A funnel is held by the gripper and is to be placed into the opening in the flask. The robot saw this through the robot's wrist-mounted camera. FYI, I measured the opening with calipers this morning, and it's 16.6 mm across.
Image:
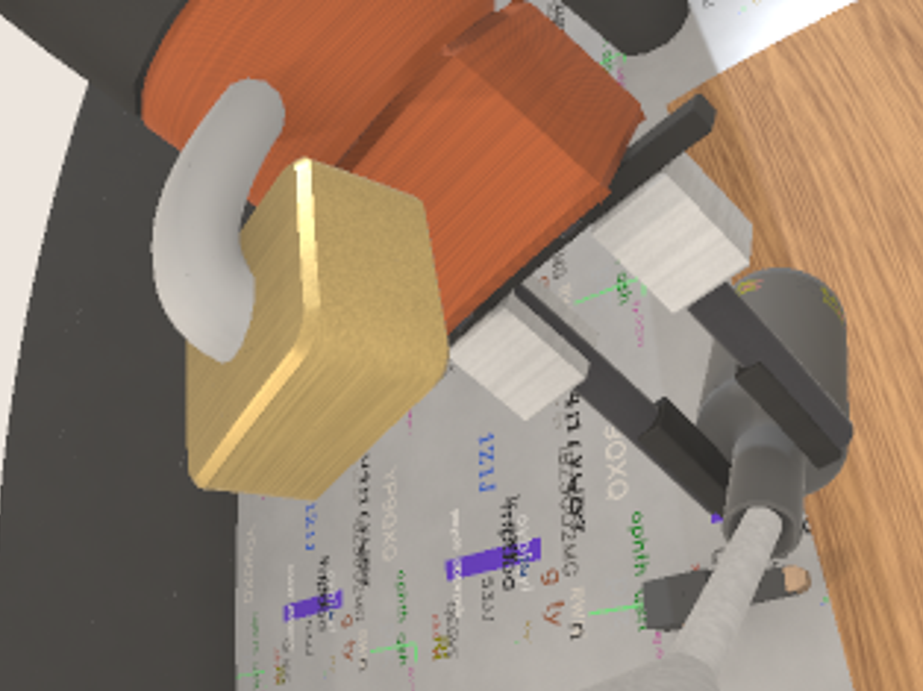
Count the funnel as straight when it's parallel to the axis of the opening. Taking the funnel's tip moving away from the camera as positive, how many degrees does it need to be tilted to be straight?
5°

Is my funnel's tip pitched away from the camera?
No.

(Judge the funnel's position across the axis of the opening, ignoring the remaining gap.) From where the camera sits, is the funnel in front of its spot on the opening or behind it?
in front

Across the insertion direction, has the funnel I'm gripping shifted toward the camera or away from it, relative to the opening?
It has shifted toward the camera.

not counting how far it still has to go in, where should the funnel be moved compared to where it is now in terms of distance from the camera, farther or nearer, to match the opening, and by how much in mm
farther, 13.2 mm

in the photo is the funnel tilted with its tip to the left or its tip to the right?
right

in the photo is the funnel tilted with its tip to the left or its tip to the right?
right

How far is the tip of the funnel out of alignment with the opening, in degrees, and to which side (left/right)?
14 degrees, right
